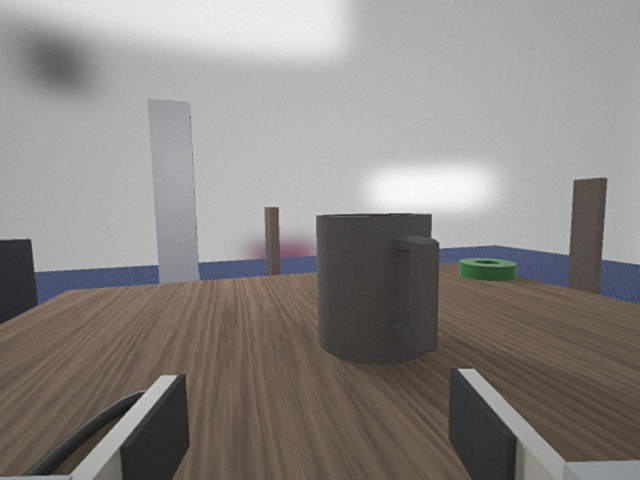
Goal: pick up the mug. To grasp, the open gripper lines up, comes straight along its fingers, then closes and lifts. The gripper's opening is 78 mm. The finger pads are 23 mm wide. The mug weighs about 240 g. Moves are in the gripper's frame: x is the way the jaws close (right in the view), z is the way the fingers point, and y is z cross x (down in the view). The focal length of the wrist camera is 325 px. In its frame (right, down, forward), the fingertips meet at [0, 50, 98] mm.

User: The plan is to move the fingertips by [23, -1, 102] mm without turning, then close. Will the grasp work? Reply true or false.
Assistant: false

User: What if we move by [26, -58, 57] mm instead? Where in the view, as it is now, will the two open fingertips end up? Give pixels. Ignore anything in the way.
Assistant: [287, 211] and [457, 208]
